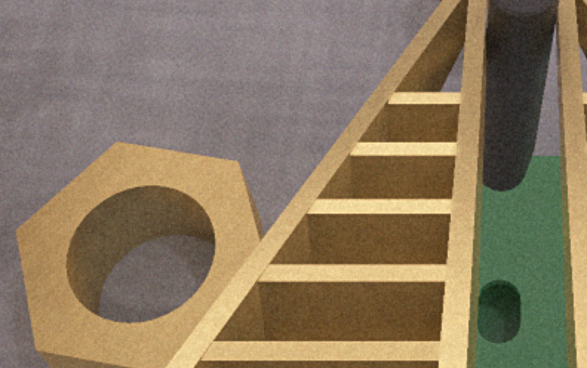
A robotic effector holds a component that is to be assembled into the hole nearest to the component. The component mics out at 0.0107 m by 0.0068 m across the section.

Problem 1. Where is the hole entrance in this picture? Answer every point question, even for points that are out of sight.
[498, 311]

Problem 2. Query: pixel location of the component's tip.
[505, 156]

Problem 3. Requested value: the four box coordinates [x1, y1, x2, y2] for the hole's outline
[476, 280, 520, 343]

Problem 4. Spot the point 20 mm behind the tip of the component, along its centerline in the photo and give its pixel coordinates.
[513, 90]

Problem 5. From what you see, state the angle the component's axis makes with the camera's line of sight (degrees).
24

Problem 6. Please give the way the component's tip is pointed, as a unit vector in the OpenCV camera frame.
[-0.06, 0.48, 0.88]

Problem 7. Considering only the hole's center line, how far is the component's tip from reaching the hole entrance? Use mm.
56.3 mm

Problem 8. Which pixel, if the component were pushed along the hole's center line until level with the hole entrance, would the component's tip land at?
[512, 311]

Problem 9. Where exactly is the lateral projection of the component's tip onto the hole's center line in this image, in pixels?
[488, 156]

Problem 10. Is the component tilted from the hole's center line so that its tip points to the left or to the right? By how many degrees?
4° left

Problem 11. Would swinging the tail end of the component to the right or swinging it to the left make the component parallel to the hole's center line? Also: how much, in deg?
4° left

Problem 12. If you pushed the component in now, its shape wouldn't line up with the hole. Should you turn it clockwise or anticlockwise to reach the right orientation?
Turn it anticlockwise.

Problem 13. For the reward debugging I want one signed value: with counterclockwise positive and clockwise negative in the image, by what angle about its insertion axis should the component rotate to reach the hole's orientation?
18°

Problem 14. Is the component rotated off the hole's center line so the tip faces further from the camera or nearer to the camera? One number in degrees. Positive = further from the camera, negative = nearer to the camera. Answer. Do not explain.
4

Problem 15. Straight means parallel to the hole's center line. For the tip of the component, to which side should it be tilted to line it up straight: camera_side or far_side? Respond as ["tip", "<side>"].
["tip", "camera_side"]

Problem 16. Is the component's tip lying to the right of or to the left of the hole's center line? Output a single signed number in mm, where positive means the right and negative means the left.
2.3

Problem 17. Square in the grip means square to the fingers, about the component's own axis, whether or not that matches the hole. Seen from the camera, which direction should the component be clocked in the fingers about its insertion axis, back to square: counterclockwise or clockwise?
counterclockwise
